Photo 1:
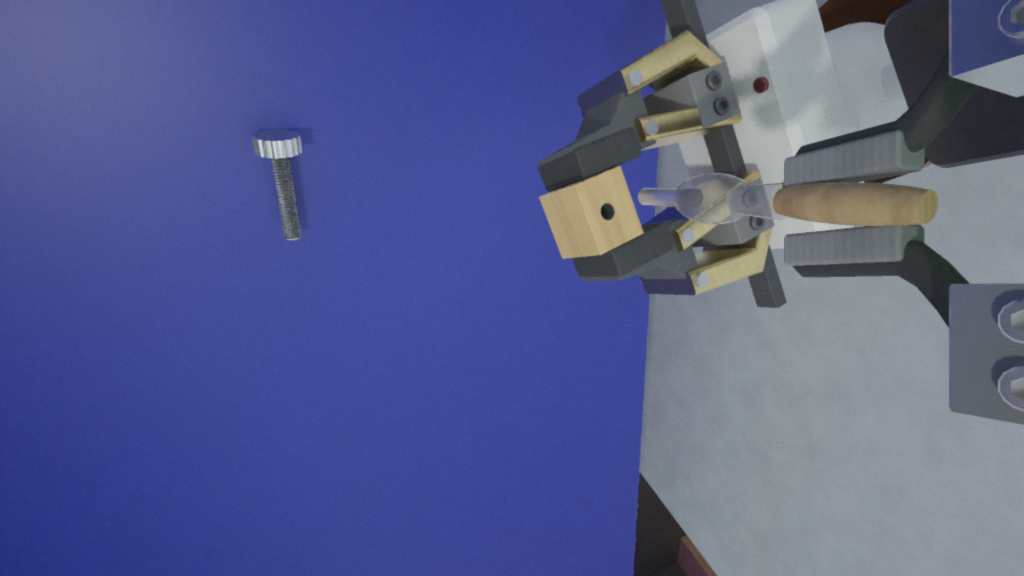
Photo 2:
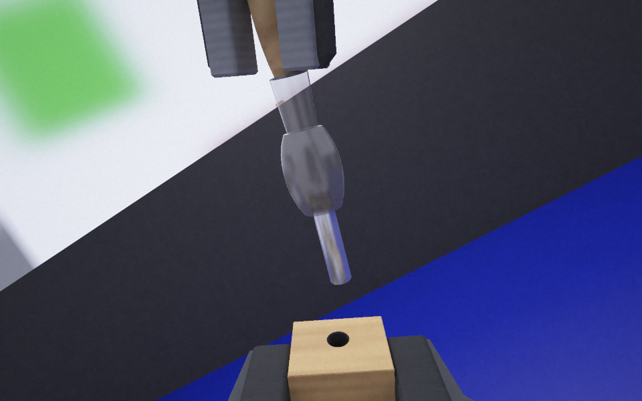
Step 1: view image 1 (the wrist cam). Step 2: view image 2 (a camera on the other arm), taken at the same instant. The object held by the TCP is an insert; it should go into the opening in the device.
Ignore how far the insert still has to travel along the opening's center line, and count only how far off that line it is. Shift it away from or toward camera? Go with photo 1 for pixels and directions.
Toward

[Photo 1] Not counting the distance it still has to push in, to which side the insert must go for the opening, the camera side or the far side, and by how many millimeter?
To the camera side, 1 mm.

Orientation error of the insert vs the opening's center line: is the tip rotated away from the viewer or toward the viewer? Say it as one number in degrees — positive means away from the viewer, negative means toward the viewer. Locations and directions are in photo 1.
3

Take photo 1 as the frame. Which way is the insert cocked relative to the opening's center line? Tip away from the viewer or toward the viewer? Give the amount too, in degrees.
away, 3°

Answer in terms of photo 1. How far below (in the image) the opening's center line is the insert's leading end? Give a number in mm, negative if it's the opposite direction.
-2

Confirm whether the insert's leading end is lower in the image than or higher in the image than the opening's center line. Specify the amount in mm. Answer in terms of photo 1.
higher, 2 mm

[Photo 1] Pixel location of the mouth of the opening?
(607, 211)

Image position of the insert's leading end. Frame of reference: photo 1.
(644, 196)

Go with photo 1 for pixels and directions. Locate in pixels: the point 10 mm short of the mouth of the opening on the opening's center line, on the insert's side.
(629, 206)

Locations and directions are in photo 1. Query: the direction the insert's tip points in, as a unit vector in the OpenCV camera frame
[-0.41, -0.18, 0.89]

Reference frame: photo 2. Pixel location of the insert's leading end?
(341, 279)

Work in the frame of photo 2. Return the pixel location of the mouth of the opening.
(338, 339)

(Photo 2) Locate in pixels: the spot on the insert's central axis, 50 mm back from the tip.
(274, 20)

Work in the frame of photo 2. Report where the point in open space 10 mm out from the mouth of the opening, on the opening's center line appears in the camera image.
(335, 300)

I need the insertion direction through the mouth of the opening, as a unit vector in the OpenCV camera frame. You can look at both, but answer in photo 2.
[0.08, 0.94, 0.33]

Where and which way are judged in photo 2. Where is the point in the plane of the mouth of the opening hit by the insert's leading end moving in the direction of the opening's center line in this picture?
(345, 342)

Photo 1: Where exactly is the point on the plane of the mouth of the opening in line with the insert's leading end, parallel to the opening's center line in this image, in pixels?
(608, 205)

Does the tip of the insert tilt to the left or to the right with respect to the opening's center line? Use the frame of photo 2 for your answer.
right

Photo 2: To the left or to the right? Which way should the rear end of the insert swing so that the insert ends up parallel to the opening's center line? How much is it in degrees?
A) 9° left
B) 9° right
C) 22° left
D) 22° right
B
